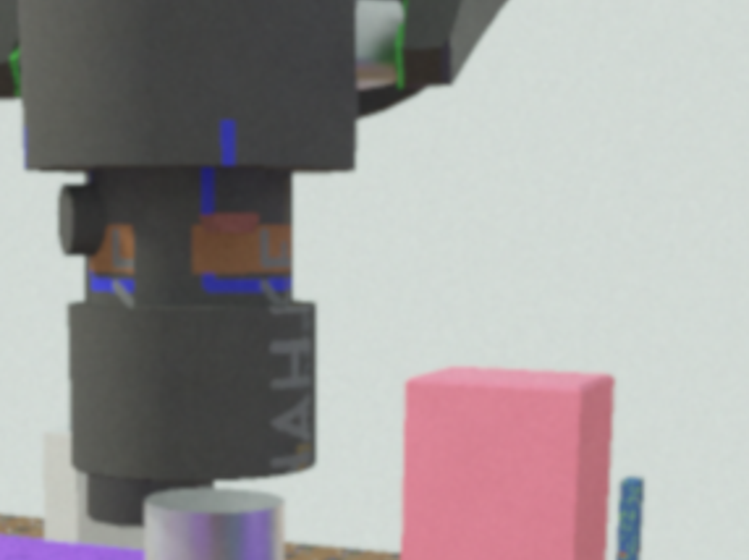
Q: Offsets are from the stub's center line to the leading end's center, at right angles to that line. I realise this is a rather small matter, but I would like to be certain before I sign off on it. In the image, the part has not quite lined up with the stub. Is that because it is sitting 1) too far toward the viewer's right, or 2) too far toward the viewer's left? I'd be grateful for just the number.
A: 2

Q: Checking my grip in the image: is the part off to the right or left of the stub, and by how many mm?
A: Left, 2 mm

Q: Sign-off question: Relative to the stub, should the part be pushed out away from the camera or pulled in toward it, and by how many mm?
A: Out away from the camera, 4 mm

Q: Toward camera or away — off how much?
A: 4 mm toward the camera.

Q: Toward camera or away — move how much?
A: 4 mm away from the camera.
